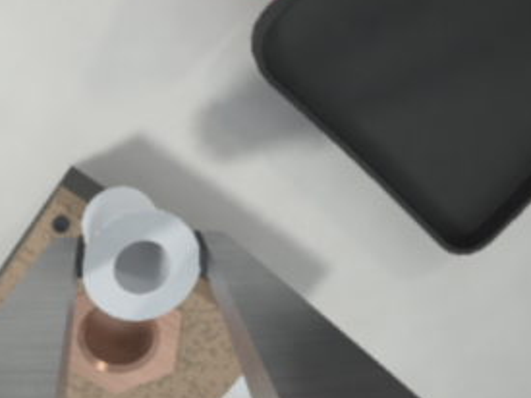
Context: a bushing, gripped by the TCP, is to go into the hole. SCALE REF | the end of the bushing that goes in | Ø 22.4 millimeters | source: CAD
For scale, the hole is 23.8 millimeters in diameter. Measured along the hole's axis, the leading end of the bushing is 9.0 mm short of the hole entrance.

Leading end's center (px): [119, 222]
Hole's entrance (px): [118, 338]
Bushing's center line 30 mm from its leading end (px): [141, 265]
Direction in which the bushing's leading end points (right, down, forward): [-0.16, -0.31, 0.94]
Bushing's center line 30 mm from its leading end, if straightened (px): [118, 259]
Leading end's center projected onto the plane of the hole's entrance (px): [120, 214]

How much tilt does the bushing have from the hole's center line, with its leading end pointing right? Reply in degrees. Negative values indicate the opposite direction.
-11

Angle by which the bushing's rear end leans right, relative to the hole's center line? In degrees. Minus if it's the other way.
+11

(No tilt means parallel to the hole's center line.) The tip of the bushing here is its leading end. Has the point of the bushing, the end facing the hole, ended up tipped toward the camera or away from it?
Toward the camera

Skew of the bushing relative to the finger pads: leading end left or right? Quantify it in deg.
Left, 9°

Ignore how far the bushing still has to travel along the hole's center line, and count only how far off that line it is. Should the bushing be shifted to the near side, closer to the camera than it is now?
No

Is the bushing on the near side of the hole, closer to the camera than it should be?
Yes
